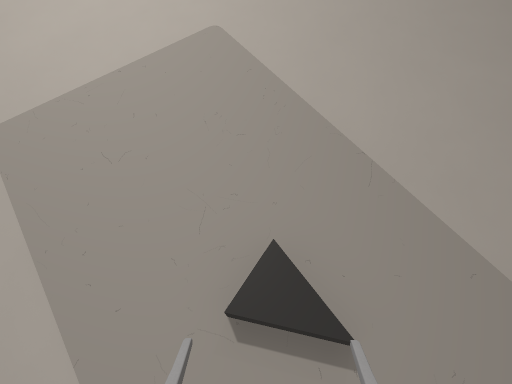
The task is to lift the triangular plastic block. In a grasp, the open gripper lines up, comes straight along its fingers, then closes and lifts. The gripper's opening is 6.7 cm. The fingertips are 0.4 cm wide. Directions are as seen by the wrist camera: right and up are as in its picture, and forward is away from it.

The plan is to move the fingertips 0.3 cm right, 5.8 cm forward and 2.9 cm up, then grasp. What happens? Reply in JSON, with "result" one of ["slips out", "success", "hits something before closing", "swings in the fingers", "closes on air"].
{"result": "slips out"}

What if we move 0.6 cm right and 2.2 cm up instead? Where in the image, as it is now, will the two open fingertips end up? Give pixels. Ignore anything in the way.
[205, 289] and [364, 290]

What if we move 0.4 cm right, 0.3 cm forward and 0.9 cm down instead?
[202, 358] and [357, 360]

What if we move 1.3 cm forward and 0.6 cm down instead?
[197, 341] and [341, 343]

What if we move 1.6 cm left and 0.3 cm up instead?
[154, 333] and [311, 335]

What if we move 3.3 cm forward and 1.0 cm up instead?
[204, 292] and [331, 293]

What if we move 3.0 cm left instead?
[122, 340] and [279, 342]

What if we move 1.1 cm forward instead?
[197, 329] and [343, 331]
